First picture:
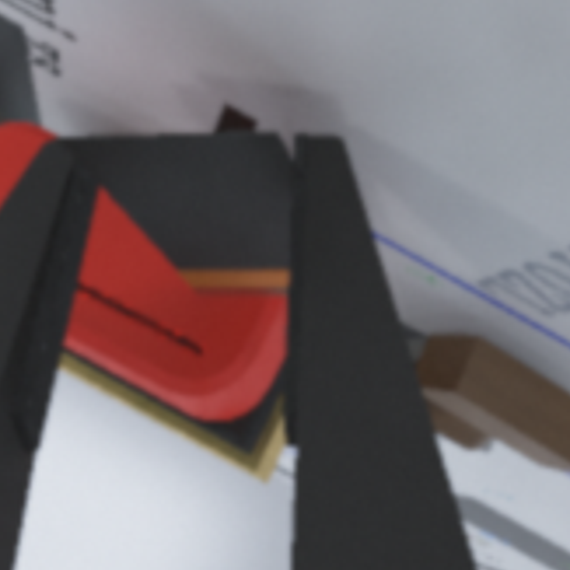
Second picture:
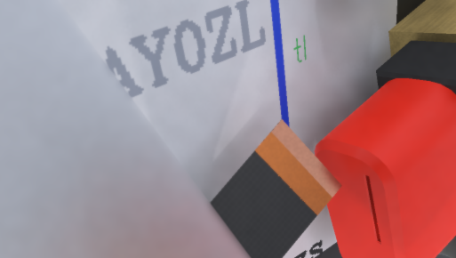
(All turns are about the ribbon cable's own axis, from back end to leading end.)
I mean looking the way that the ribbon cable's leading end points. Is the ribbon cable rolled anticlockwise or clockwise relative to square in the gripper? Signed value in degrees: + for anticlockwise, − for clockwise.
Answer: -4
